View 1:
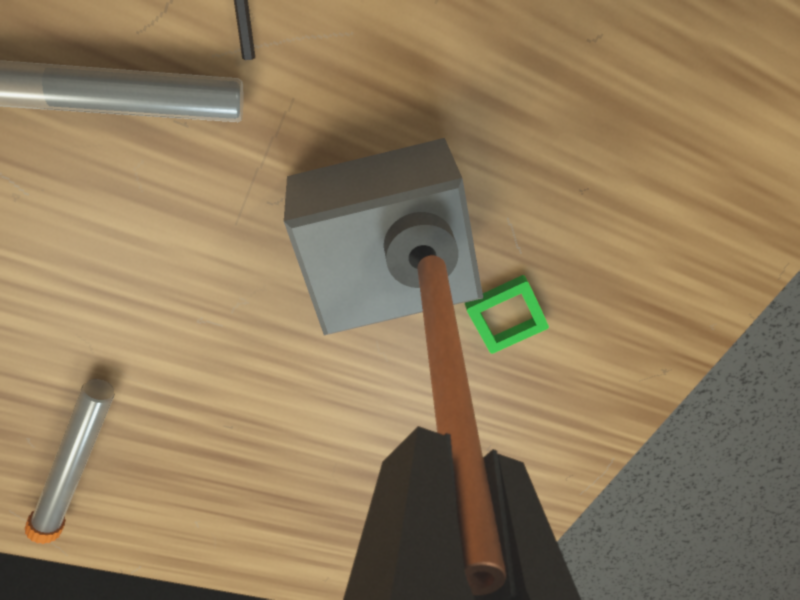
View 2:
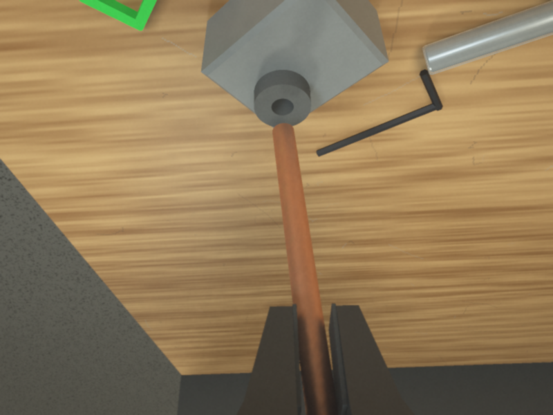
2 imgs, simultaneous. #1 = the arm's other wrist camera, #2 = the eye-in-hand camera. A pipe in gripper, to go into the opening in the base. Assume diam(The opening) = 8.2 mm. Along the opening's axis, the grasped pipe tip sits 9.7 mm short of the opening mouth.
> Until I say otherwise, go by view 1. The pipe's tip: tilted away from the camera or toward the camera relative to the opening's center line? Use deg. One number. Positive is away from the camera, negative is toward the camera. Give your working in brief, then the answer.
Tip at (431, 268)
50 mm back along its center line: (449, 382)
If it were straight, that would be at (465, 389)
The difference has a component of 9.4 px toward the camera
At about 3.48 px/mm, that's 9.4 / 3.48 = 2.7 mm
Its rear end leans asin(2.7 / 50) = 3° that way, so its tip points away from the camera
=> 3
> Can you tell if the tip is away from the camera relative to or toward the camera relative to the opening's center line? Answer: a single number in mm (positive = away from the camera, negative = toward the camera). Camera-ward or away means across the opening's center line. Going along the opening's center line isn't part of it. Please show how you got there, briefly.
View 1: tip at (431, 268), opening at (422, 257)
View 2: tip at (283, 131), opening at (282, 107)
Let g be the gap along the axis, d the offset away from view 1's camera, and s the offset to the right in view 1
s ≈ 1.7 mm
In view 1 it looks 3.5 mm out along the axis: 0.52 g + 0.85 d - 0.01 s = 3.5
In view 2 it looks 8.4 mm out along the axis: 0.68 g - 0.54 d + 0.5 s = 8.4
Solving: g = 9.7 mm, d = -1.8 mm
=> -1.8
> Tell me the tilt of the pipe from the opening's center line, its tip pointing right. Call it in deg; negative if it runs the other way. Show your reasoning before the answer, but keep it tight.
Tip at (431, 268)
50 mm back along its center line: (449, 382)
If it were straight, that would be at (465, 389)
The difference has a component of 13.5 px left
At about 4.68 px/mm, that's 13.5 / 4.68 = 2.9 mm
Its rear end leans asin(2.9 / 50) = 3° that way, so its tip points right
=> 3
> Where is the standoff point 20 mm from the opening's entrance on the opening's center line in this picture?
(432, 295)
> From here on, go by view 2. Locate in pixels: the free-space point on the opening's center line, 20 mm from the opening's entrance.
(283, 147)
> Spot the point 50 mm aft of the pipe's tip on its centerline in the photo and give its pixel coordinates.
(299, 251)
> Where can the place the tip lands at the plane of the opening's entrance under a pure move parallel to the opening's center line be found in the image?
(282, 112)
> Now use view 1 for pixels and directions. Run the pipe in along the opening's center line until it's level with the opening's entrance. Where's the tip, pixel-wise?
(426, 250)
